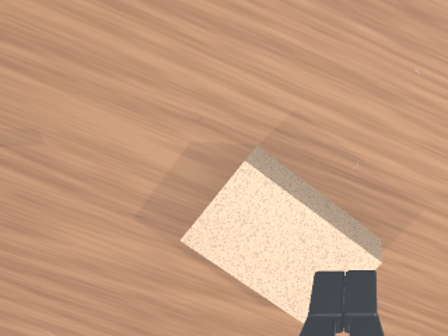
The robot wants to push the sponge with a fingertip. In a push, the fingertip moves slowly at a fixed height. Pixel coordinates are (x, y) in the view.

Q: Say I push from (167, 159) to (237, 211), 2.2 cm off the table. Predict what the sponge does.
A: It slides along with almost no turn.
